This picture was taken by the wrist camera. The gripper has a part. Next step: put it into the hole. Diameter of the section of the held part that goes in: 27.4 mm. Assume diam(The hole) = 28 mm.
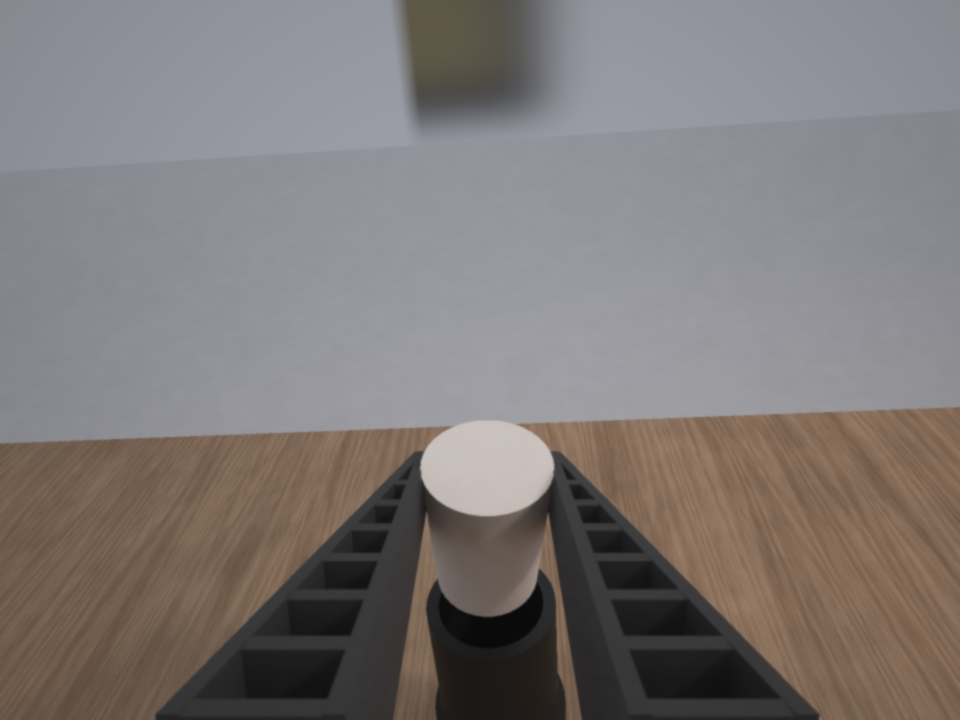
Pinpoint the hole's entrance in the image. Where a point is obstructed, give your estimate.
(490, 601)
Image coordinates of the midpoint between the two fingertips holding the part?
(487, 474)
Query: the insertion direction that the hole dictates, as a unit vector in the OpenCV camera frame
[0.07, 0.86, 0.50]
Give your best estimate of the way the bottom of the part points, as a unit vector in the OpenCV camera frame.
[0.00, 0.81, 0.59]
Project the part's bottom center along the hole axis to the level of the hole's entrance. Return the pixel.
(490, 607)
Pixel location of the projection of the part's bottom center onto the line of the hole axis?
(487, 566)
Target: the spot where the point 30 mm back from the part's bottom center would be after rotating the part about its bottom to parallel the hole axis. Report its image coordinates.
(478, 479)
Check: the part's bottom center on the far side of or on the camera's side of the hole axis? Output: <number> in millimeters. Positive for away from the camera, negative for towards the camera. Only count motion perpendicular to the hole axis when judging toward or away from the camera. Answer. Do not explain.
-1.8
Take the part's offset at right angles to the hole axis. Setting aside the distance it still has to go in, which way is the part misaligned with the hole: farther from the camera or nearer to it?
Nearer
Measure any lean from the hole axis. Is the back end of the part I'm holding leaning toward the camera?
Yes.
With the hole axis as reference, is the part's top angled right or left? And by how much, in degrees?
right, 3°
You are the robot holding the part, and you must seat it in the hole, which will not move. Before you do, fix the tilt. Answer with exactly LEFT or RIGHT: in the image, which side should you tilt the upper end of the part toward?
LEFT
